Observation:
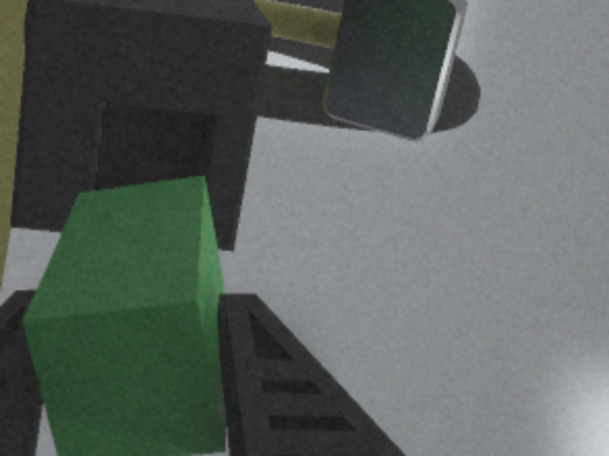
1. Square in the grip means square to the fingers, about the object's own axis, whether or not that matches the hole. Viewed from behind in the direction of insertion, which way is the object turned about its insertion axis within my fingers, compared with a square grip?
Anticlockwise
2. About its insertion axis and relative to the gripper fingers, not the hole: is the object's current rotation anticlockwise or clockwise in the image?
anticlockwise
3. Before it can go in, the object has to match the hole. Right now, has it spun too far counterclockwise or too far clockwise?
counterclockwise
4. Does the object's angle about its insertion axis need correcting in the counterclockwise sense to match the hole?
No.
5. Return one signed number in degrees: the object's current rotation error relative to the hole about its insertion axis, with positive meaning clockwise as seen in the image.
-18
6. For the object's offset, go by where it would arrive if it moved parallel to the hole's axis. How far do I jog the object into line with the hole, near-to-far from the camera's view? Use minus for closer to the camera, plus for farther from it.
-3 mm
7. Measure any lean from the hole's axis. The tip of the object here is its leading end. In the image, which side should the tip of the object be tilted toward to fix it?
Left
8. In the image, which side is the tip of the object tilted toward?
Right
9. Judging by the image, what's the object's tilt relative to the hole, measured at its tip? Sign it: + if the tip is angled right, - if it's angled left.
6°
